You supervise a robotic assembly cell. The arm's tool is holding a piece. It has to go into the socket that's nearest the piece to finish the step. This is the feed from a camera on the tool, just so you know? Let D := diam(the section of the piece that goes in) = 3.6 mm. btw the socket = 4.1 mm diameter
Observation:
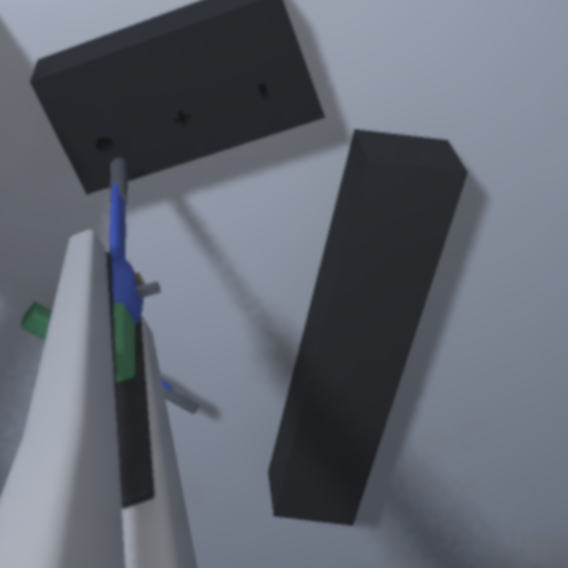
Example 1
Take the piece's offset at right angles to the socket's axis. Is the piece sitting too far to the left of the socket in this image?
No
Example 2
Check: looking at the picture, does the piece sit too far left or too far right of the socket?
Too far right
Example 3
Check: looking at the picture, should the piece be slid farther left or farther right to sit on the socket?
Farther left
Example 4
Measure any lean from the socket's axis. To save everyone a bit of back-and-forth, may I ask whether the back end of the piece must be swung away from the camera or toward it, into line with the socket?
Toward
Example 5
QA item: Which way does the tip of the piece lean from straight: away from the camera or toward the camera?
The tip leans 5° toward the camera.
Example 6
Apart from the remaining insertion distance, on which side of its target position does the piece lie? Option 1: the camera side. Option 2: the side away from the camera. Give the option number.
2
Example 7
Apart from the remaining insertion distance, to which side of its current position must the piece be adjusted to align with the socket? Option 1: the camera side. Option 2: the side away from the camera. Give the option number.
1
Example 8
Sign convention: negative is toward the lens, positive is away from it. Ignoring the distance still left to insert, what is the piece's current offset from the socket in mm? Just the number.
1.0
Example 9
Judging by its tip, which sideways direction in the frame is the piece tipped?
Left
